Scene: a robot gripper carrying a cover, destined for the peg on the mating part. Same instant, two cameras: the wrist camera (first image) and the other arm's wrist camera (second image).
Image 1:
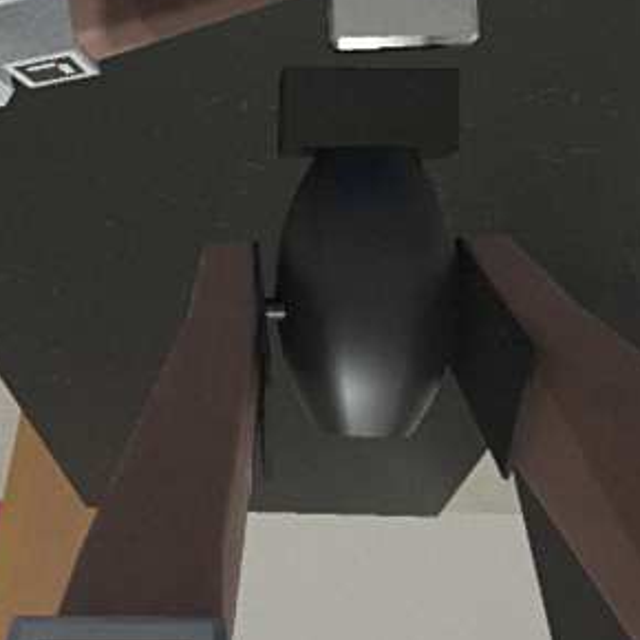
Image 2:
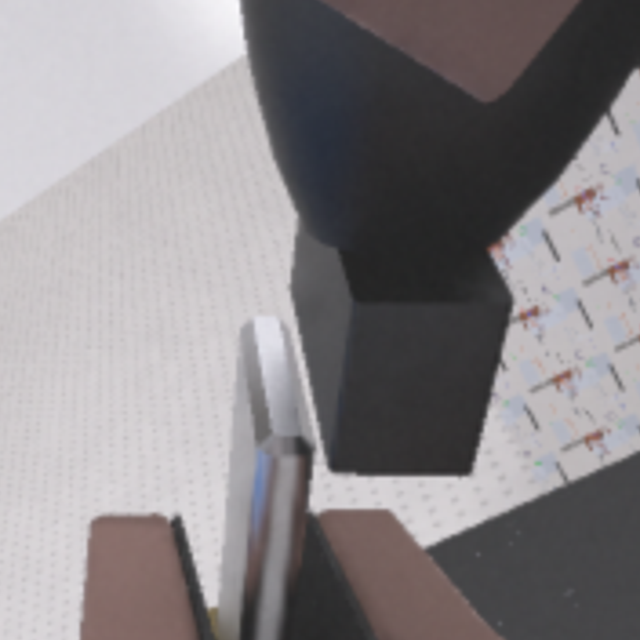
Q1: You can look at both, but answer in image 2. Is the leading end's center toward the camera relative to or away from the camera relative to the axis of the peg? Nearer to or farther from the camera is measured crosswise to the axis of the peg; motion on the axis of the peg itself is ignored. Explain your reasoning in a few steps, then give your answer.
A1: Image 2: leading end at [368, 370], peg at [275, 370]
Image 1: leading end at [365, 76], peg at [402, 48]
Let g be the gap along the axis, d the offset away from image 2's camera, and s the offset to the right in image 2
s ≈ 7.4 mm
In image 2 it looks 0.4 mm out along the axis: 0.89 g + 0.46 d - 0.02 s = 0.4
In image 1 it looks -6.2 mm across the axis (right is positive): 0.91 d - 0.41 s = -6.2
Solving: g = 2.4 mm, d = -3.5 mm
Final answer: toward

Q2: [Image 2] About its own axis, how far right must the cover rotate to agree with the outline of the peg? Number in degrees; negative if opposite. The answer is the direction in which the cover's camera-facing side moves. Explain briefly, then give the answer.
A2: Across its leading end, its midline runs from [305, 370] to [433, 371]
Matched to the peg, that would run from [305, 370] to [433, 371]
So it's rolled about 0°
Final answer: 0

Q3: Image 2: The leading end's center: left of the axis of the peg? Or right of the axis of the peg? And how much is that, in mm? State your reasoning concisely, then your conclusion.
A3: Leading end at [368, 370], peg at [275, 370]
Gap along the axis ≈ 2.5 mm
Pushed straight on, it lands at [364, 397]
Its miss has a component of 92.0 px right
Scale that way ≈ 12.48 px/mm
Offset = 92.0 / 12.48 = 7.4 mm
Final answer: right, 7.4 mm

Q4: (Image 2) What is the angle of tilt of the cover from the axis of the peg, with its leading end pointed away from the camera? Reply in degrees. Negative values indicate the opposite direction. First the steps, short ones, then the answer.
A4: If it were straight, the cover would be seen about 63° from end-on
It's seen about 60° from end-on
Its back end leans 63 - 60 = 3° toward the camera, so its leading end points away from the camera
Final answer: 3

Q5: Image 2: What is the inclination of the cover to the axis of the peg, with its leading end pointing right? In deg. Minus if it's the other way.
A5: -1
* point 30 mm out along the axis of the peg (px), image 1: [409, 230]
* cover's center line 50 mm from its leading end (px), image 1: [361, 365]
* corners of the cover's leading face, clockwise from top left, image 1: [282, 66], [461, 68], [443, 85], [278, 83]
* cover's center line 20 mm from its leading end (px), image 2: [410, 120]
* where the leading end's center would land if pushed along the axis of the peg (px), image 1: [365, 62]
